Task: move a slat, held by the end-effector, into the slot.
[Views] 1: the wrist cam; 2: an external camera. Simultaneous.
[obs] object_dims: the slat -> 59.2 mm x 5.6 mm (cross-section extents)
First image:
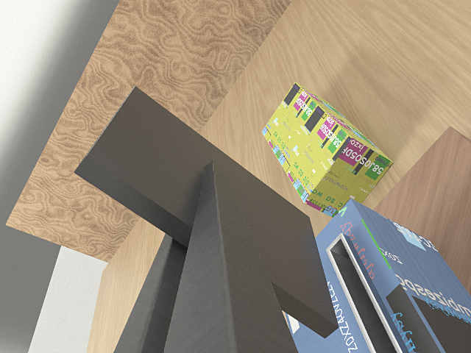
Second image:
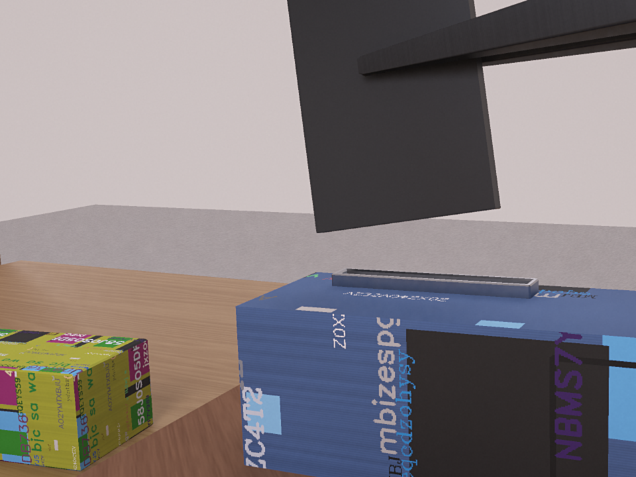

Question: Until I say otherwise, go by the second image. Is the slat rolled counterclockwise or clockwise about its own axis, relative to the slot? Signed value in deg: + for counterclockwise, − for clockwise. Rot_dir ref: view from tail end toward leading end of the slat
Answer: 0.0

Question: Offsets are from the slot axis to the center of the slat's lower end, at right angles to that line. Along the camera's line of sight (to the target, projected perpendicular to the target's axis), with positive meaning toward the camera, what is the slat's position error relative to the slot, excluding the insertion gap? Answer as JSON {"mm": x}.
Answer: {"mm": -2.6}

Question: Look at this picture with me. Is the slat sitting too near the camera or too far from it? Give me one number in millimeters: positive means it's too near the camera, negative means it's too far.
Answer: -2.6 mm

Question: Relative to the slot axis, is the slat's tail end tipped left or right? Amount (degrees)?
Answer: left, 6.0°

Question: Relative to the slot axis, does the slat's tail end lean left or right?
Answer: left

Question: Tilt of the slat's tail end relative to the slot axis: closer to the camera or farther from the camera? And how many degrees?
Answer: farther, 9.4°

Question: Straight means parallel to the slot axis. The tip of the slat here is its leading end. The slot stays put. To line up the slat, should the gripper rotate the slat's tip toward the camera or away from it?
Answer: Rotate the tip 9.4° away from the camera.

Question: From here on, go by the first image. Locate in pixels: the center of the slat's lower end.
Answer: (316, 268)

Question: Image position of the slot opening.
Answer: (360, 301)

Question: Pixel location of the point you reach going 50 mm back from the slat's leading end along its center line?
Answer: (200, 185)

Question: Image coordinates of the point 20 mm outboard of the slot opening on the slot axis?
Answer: (315, 281)

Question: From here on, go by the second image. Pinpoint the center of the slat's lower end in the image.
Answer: (405, 221)

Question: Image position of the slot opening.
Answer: (431, 275)

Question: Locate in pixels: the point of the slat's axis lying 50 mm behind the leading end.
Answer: (384, 60)

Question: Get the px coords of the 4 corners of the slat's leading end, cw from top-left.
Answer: (316, 233), (495, 208), (500, 208), (324, 232)

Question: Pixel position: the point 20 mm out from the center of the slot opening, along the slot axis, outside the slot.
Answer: (430, 211)

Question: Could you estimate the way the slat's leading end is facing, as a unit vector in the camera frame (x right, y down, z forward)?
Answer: [0.13, 0.99, -0.01]

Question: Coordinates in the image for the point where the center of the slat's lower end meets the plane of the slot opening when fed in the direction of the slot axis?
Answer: (406, 274)

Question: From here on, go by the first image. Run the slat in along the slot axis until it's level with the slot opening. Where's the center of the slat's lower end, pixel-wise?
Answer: (352, 284)

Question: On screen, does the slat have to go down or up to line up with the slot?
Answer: Down

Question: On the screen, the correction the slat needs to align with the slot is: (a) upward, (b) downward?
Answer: (b) downward

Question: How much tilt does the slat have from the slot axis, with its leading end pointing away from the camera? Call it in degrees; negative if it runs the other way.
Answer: -4.1

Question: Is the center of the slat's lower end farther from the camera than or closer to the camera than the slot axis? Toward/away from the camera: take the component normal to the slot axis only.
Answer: farther

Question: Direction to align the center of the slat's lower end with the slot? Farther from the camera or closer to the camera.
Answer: closer

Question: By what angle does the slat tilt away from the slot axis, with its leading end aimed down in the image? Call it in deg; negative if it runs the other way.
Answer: 10.4

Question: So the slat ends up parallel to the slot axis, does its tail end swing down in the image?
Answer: yes
